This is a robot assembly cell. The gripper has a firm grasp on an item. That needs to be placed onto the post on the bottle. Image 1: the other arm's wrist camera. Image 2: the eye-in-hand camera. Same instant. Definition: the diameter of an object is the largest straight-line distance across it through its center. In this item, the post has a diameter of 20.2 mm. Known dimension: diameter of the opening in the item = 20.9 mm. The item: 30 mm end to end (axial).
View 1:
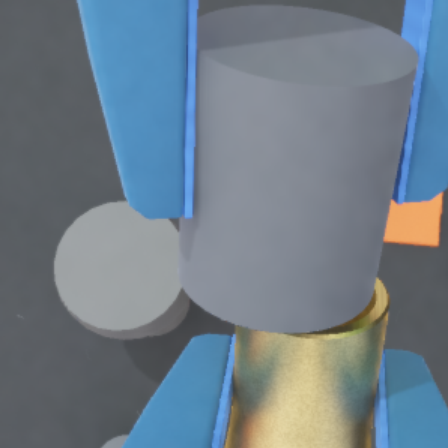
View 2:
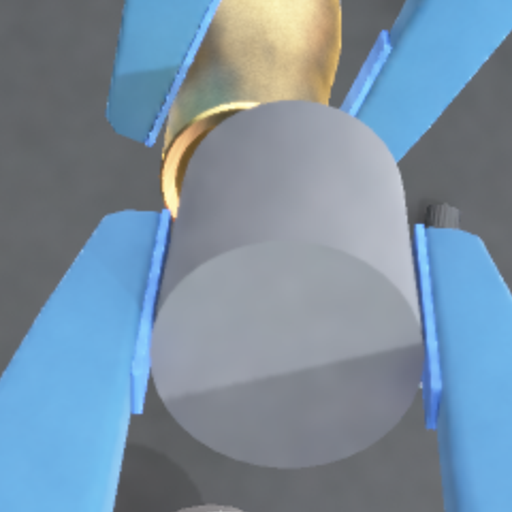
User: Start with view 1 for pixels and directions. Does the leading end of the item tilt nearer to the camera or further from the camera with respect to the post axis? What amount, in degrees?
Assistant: Further, 0.7°
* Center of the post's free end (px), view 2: (247,183)
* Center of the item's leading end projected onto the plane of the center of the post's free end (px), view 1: (275,294)
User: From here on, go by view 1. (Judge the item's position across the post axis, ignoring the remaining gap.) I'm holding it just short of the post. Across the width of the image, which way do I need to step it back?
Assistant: To the right.
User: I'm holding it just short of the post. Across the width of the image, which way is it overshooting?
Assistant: To the left.
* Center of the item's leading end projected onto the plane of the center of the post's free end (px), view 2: (292,187)
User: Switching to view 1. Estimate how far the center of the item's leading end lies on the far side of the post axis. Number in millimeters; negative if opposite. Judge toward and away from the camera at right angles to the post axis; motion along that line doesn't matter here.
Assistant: -2
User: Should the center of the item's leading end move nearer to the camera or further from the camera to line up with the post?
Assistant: Further
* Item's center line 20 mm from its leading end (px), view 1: (293,131)
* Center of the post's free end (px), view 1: (313,291)
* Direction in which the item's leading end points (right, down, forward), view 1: [-0.12, 0.81, 0.57]
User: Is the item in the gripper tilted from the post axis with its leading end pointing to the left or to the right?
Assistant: Left
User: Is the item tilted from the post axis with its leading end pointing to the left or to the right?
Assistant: Left
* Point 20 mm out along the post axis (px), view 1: (327,150)
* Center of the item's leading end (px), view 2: (292,200)
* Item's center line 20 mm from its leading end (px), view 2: (289,297)
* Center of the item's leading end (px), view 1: (276,275)
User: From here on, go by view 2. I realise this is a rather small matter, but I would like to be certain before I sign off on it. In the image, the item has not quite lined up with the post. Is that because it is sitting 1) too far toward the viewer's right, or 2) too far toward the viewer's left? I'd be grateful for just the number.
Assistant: 1
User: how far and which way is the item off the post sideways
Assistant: 5 mm right
